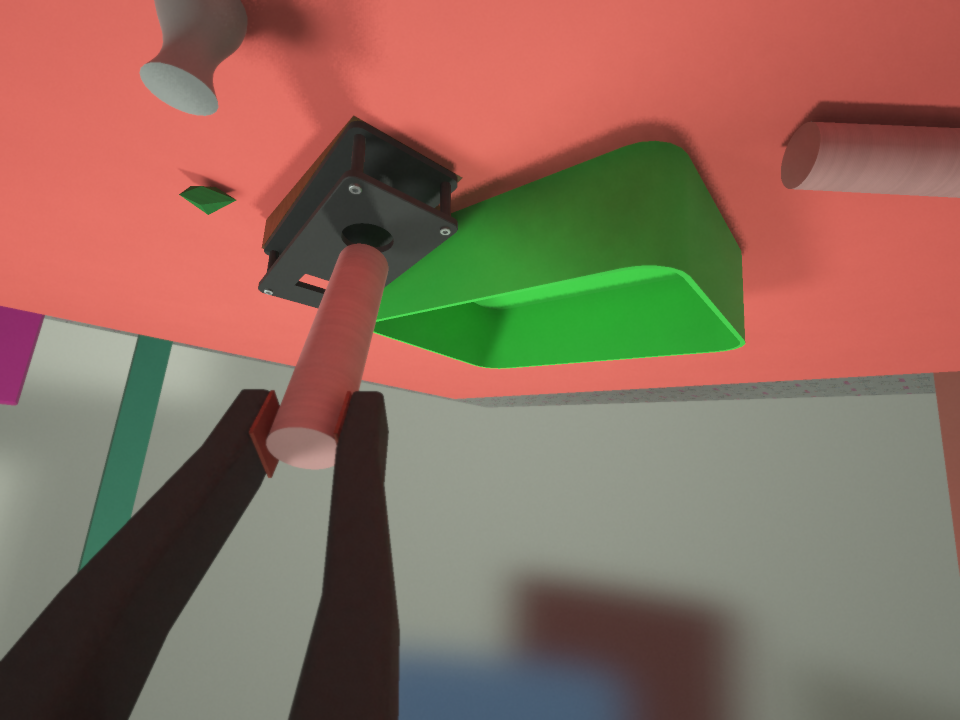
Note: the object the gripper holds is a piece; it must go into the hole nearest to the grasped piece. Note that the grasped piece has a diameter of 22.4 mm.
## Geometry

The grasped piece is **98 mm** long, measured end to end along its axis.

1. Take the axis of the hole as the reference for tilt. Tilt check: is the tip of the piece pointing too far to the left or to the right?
right
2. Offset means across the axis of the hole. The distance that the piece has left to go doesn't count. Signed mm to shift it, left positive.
-1.0 mm
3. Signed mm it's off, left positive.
1.0 mm
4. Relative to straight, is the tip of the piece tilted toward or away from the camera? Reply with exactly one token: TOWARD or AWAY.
AWAY
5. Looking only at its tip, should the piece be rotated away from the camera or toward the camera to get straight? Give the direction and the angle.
Toward the camera, 24°
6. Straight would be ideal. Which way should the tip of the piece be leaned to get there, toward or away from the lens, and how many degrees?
Toward the lens, 24°
